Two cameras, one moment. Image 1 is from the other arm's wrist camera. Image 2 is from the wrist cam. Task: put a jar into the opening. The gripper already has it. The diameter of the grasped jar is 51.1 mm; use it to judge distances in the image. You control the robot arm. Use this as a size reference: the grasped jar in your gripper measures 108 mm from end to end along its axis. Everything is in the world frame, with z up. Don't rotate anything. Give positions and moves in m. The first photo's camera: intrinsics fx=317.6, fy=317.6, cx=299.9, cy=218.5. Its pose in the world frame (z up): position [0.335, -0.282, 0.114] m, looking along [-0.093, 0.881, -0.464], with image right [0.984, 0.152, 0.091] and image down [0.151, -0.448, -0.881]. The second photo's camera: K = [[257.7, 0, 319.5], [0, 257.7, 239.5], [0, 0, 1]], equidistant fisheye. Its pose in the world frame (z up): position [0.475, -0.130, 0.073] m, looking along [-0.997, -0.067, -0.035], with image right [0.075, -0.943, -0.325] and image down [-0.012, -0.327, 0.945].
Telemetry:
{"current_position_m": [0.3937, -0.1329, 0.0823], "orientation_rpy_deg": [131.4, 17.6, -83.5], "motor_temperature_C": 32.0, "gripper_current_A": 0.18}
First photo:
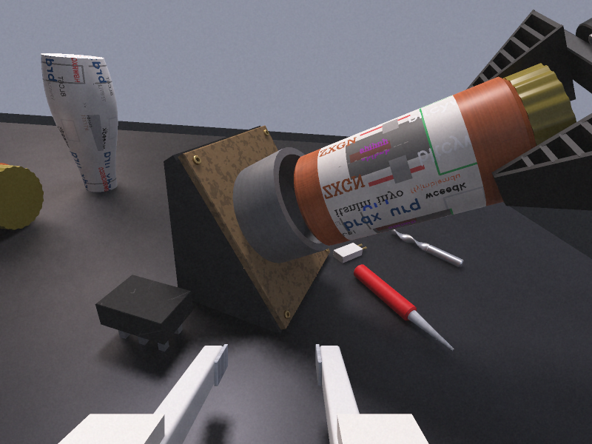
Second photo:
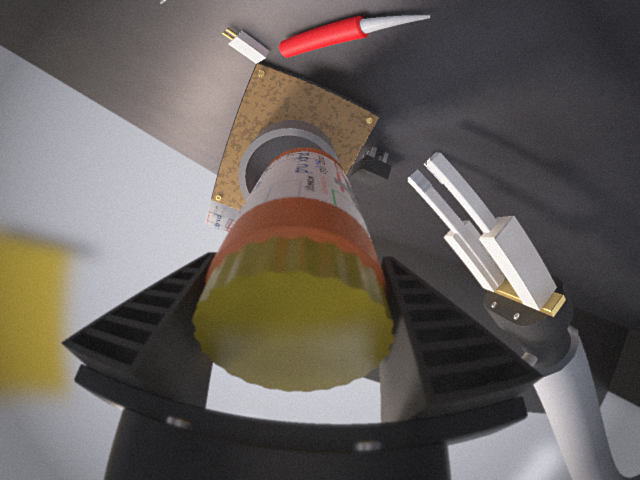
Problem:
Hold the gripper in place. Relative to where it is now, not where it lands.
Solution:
[0.0000, 0.0000, 0.0000]

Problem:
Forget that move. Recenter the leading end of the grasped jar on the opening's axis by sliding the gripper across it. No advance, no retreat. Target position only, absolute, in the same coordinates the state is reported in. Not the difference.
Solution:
[0.3951, -0.1230, 0.0834]

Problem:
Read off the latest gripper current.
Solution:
0.18 A
